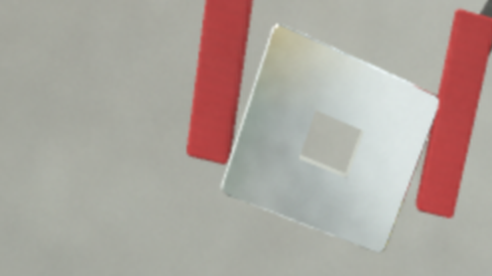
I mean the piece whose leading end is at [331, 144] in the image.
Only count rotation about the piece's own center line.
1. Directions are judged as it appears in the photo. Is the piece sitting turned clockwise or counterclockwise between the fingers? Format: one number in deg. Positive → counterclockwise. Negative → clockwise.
-9

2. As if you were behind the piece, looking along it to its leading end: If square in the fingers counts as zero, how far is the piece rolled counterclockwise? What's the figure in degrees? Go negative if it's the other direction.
+9

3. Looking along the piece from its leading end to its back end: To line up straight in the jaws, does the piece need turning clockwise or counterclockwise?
counterclockwise

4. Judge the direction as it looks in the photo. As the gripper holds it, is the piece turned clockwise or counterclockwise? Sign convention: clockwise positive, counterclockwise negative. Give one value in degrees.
+9
